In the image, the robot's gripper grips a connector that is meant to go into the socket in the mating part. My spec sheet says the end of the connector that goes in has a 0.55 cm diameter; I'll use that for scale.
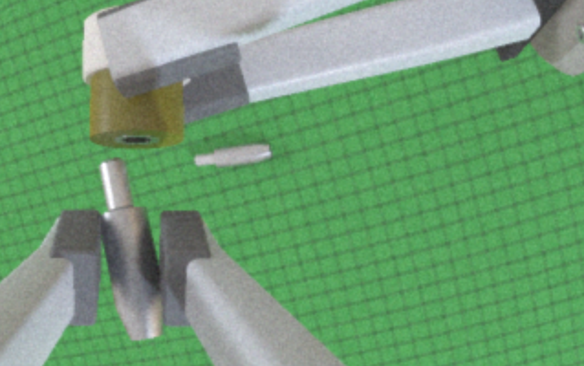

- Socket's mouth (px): (136, 139)
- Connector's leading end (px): (111, 159)
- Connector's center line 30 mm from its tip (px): (140, 303)
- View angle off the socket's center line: 78.1 degrees
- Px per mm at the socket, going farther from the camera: 1.1
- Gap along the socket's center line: 2.4 mm
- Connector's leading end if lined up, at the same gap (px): (136, 151)
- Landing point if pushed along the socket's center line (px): (111, 148)
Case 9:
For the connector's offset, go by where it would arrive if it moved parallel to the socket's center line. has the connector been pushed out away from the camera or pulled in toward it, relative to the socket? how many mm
pushed out away from the camera, 8.8 mm
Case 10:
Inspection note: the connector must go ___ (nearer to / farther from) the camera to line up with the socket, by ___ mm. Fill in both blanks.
Nearer to, 8.8 mm
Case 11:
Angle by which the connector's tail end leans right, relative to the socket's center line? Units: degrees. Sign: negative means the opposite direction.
11.9
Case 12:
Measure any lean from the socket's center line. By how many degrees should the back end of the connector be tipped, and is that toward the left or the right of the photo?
11.9°, toward the left.
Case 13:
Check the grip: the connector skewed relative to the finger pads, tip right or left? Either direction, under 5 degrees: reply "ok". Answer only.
Left
